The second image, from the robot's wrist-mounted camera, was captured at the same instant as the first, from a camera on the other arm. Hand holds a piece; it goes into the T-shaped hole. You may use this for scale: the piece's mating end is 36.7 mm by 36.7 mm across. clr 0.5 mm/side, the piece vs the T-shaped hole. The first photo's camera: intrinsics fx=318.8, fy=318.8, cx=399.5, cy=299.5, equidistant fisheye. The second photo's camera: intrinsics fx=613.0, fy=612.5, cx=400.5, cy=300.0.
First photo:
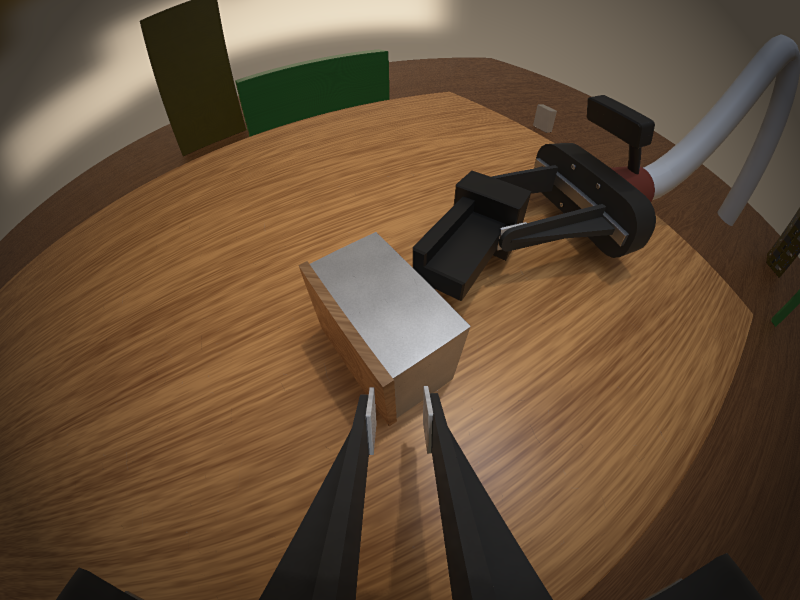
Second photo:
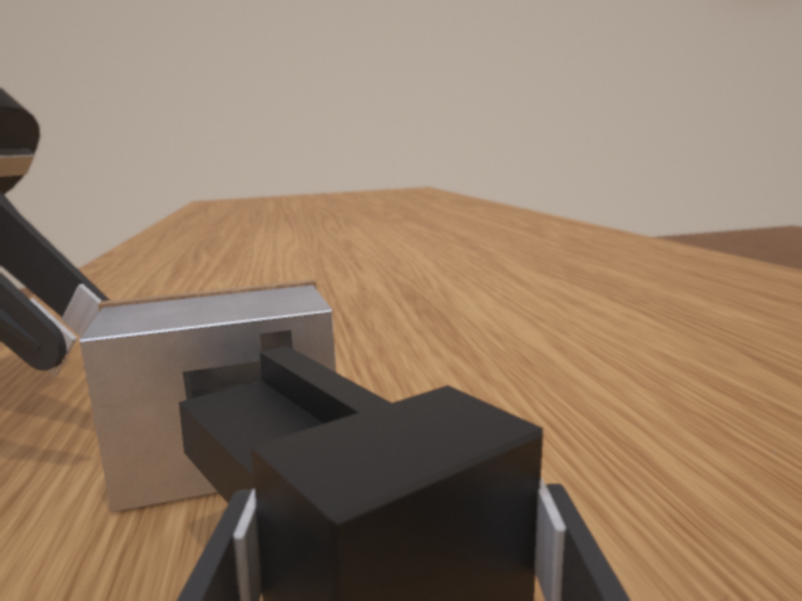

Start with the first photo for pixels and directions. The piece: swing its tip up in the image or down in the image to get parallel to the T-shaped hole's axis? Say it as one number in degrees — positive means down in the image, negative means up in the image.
-16
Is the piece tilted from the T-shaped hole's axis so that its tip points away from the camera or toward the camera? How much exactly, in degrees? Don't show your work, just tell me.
Toward, 13°
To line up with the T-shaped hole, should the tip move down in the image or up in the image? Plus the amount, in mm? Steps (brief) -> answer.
Tip at (436, 281), T-shaped hole at (409, 292)
Gap along the axis ≈ 18.9 mm
Pushed straight in, it lands at (411, 295)
Its miss has a component of 3.6 px down in the image
Scale that way ≈ 1.68 px/mm
Offset = 3.6 / 1.68 = 2.1 mm
Answer: Up, 2.1 mm
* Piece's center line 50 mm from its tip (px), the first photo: (470, 238)
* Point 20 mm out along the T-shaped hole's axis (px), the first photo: (435, 277)
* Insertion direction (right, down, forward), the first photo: [-0.82, 0.47, -0.34]
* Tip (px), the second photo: (237, 410)
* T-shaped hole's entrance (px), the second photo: (242, 387)
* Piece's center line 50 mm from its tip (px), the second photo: (314, 474)
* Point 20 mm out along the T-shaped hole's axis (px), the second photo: (245, 409)
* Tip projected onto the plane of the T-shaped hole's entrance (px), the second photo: (235, 389)
